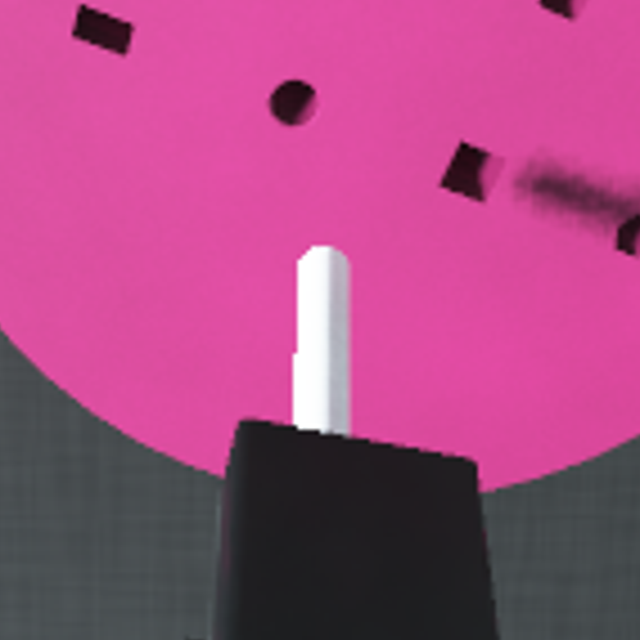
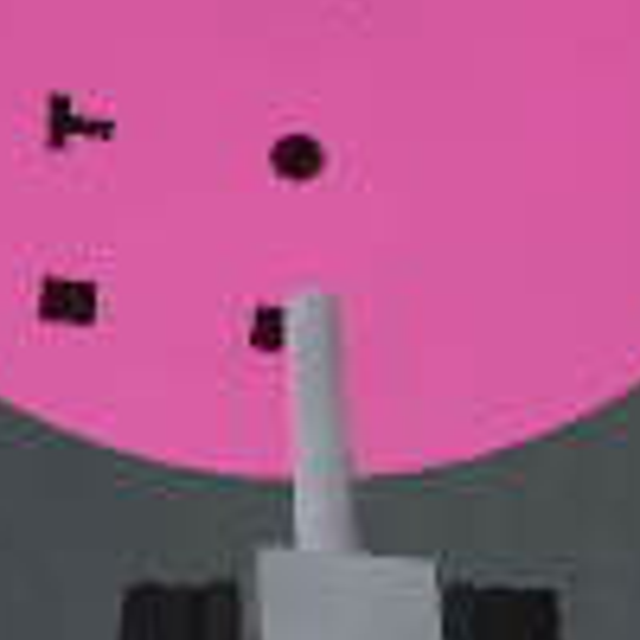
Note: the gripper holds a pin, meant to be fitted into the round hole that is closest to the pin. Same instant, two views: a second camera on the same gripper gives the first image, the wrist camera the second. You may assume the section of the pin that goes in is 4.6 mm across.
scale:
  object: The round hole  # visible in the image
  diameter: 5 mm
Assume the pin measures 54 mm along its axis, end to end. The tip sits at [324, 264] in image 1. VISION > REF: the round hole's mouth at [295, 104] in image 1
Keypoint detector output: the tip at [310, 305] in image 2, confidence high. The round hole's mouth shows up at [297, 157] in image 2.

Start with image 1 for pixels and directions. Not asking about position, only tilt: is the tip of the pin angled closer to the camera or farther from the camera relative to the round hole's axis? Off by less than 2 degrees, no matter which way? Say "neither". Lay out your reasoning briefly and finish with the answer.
If it were straight, the pin would be seen about 31° from end-on
It's seen about 35° from end-on
Its back end leans 35 - 31 = 4° farther from the camera, so its tip points closer to the camera
So: closer
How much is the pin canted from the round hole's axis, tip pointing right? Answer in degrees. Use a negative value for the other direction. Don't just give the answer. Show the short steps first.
Tip at [324, 264]
20 mm back along its center line: [322, 405]
If it were straight, that would be at [326, 394]
The difference has a component of 3.7 px left
At about 12.05 px/mm, that's 3.7 / 12.05 = 0.3 mm
Its back end leans asin(0.3 / 20) = 1° that way, so its tip points right
So: 1
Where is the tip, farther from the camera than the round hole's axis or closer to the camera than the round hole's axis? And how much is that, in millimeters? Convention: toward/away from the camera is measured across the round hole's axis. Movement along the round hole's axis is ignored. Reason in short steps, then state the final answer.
Image 1: tip at [324, 264], round hole at [295, 104]
Image 2: tip at [310, 305], round hole at [297, 157]
Let g be the gap along the axis, d the offset away from image 1's camera, and s the offset to the right in image 1
s ≈ 2.9 mm
In image 1 it looks 13.9 mm out along the axis: 0.43 g + 0.9 d - 0.02 s = 13.9
In image 2 it looks 12.2 mm out along the axis: 0.55 g - 0.22 d - 0.81 s = 12.2
Solving: g = 27.4 mm, d = 2.4 mm
So: 2.4 mm farther
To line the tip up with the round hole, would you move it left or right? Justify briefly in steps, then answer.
Tip at [324, 264], round hole at [295, 104]
Gap along the axis ≈ 27.4 mm
Pushed straight in, it lands at [322, 126]
Its miss has a component of 27.3 px right
Scale that way ≈ 9.47 px/mm
Offset = 27.3 / 9.47 = 2.9 mm
So: left
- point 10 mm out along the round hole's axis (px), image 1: [294, 150]
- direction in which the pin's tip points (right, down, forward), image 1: [0.02, -0.76, 0.65]
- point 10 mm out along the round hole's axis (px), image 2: [295, 218]
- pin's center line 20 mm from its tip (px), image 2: [321, 461]
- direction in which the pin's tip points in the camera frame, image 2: [-0.06, -0.75, 0.66]
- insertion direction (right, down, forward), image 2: [0.00, -0.75, 0.66]
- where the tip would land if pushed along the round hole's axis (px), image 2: [315, 127]
